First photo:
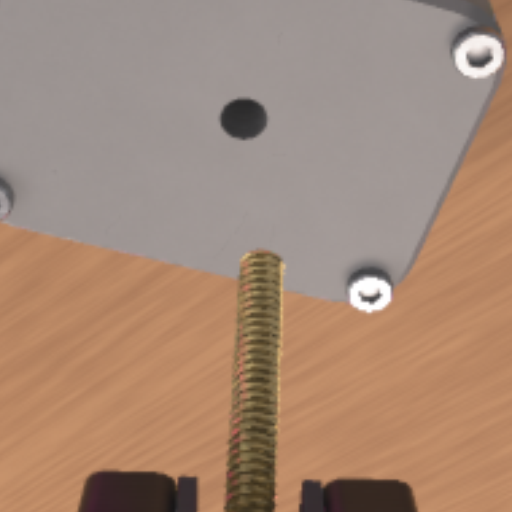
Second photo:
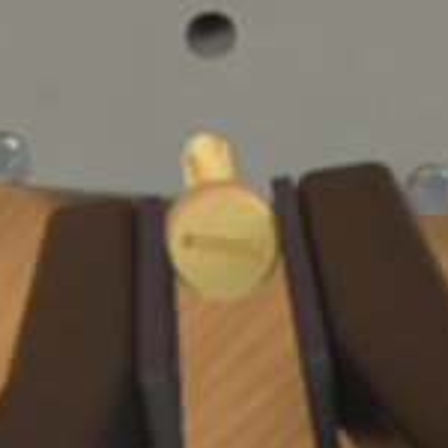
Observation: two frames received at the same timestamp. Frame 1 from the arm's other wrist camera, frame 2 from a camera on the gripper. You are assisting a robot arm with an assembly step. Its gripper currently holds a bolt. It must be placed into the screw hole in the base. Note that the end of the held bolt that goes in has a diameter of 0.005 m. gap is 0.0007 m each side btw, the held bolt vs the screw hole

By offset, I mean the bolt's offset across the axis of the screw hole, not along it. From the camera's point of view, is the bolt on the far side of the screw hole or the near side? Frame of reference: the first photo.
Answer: The near side
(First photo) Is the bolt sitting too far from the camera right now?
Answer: No
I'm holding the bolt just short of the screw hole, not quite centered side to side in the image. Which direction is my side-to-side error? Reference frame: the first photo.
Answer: Rightward.
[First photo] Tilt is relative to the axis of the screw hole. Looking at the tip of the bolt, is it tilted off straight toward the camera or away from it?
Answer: Toward
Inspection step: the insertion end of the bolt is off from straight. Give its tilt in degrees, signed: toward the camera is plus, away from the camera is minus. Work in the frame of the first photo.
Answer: 14°
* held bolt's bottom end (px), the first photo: (261, 262)
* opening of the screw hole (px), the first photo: (243, 119)
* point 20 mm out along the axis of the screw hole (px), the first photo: (243, 204)
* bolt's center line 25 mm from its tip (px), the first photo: (251, 465)
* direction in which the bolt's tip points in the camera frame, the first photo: [0.05, -0.74, 0.68]
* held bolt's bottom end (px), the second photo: (206, 156)
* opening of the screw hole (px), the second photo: (210, 35)
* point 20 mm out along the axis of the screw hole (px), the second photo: (218, 97)
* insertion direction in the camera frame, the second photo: [0.08, -0.40, 0.91]
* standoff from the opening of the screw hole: 32.7 mm
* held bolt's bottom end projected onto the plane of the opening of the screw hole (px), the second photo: (196, 46)
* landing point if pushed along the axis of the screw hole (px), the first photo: (259, 112)
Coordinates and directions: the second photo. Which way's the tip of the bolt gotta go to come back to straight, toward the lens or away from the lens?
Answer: Toward
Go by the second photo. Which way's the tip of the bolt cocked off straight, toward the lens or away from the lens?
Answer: Away
